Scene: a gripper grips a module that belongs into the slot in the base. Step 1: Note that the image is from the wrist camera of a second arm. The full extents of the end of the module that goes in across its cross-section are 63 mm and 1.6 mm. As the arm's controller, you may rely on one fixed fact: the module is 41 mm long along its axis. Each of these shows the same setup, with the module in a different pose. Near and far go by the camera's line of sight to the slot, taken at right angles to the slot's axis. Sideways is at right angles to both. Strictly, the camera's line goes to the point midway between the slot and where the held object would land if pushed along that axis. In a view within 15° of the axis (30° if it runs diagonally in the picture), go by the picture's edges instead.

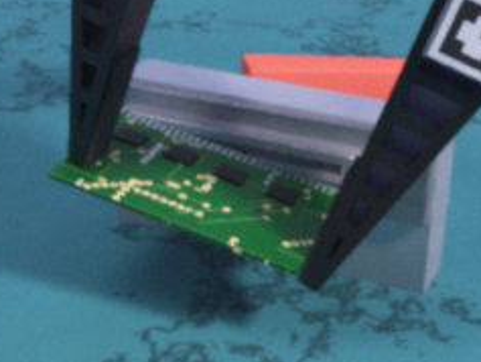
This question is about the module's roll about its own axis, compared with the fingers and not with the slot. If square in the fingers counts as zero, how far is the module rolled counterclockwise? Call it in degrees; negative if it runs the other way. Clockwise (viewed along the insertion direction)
7
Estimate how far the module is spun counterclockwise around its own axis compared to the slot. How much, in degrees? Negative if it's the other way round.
-12
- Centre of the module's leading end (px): [232, 152]
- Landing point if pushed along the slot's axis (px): [238, 148]
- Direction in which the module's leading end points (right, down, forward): [0.33, -0.35, 0.88]

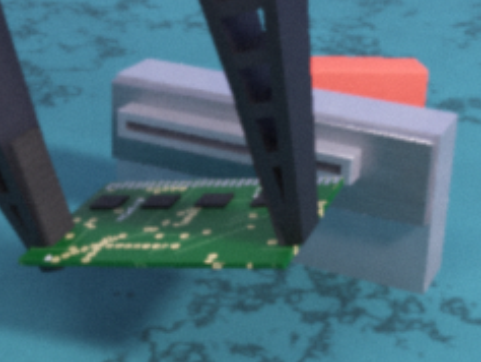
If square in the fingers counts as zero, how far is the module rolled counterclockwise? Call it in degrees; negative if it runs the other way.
-6
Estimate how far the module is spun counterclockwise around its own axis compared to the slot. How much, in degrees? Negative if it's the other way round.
13
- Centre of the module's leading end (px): [220, 182]
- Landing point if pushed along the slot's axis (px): [263, 148]
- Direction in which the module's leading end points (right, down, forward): [0.36, -0.34, 0.87]

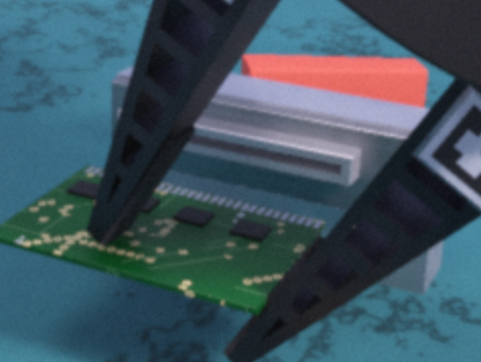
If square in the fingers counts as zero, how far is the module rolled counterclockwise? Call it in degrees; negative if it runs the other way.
30
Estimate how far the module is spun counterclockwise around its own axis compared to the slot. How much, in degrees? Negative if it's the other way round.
-1
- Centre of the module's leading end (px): [201, 194]
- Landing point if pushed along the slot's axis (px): [251, 155]
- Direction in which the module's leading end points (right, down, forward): [0.38, -0.31, 0.87]

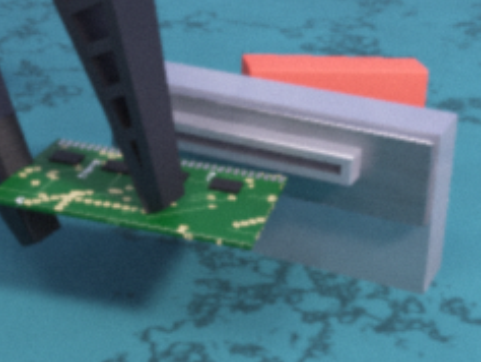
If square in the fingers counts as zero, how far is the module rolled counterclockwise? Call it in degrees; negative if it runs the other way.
-29
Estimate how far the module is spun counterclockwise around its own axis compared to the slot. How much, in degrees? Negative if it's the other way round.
-2
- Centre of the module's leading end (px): [170, 159]
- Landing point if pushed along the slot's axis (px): [189, 147]
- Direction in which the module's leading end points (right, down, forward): [0.22, -0.29, 0.93]

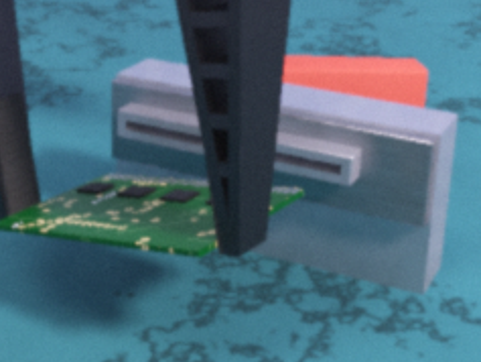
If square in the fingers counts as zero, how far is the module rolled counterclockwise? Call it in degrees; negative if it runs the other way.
0
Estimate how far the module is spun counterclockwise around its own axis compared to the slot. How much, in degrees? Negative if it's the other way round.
12
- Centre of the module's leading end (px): [199, 183]
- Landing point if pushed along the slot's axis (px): [229, 160]
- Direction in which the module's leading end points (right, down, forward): [0.56, -0.24, 0.79]

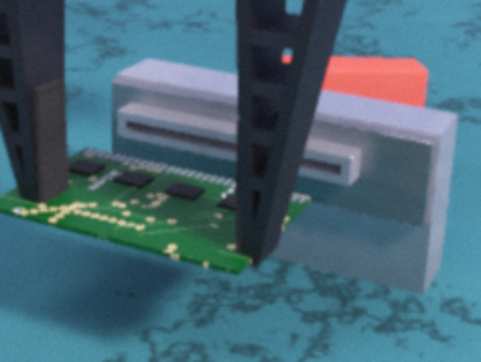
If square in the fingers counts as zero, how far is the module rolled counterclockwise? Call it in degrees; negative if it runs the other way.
-2
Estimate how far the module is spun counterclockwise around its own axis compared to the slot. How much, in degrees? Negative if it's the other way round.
0
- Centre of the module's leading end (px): [193, 173]
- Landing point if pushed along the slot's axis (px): [228, 148]
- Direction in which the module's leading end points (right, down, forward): [0.41, -0.28, 0.87]

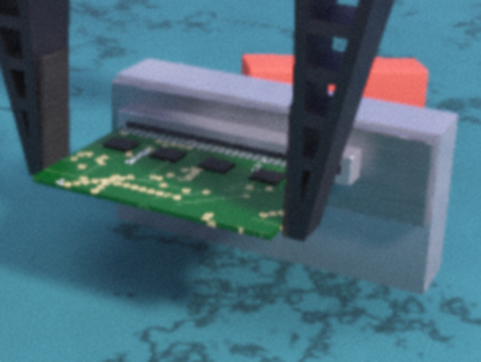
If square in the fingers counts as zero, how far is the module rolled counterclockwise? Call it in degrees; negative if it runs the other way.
0
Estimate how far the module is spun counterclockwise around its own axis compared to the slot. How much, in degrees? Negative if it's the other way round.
0
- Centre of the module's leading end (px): [223, 150]
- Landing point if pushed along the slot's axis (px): [228, 146]
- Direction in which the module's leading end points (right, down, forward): [0.41, -0.28, 0.87]

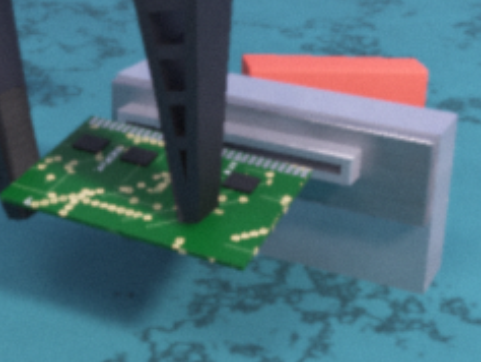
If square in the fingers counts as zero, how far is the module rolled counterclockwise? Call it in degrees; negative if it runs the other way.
-15
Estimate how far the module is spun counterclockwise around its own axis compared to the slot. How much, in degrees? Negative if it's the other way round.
-2
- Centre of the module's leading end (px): [197, 143]
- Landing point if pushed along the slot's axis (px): [219, 129]
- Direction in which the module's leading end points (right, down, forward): [0.40, -0.45, 0.80]
